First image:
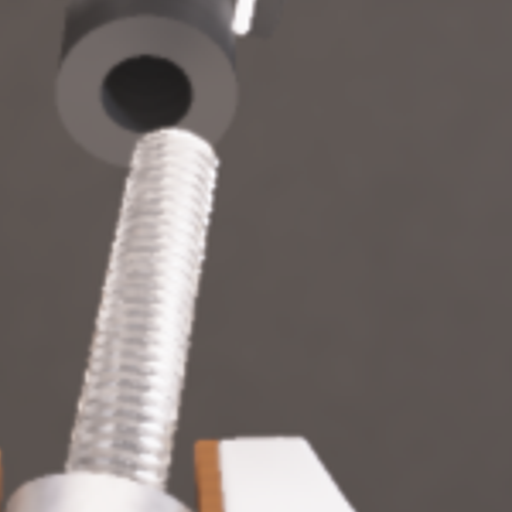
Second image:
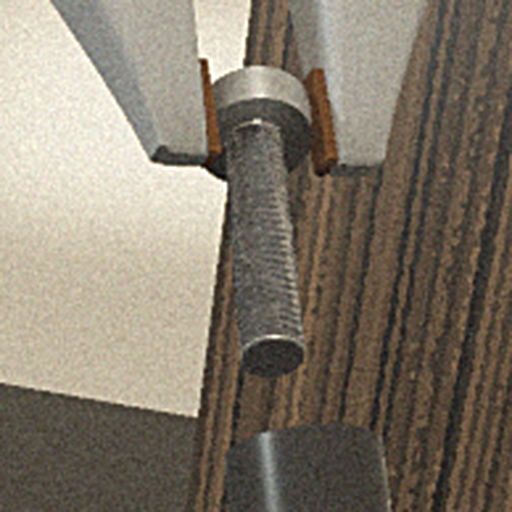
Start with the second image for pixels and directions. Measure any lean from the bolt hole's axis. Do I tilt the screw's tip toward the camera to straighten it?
No.

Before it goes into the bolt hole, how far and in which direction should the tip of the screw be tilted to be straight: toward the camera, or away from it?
16° away from the camera

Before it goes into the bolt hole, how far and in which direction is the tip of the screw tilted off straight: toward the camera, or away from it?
16° toward the camera

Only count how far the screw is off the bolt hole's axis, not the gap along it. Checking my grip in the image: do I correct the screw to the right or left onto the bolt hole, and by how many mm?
Right, 2.3 mm

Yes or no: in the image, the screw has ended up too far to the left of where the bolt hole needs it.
Yes

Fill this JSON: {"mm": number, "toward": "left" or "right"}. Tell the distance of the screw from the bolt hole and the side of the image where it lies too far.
{"mm": 2.3, "toward": "left"}

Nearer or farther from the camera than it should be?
nearer
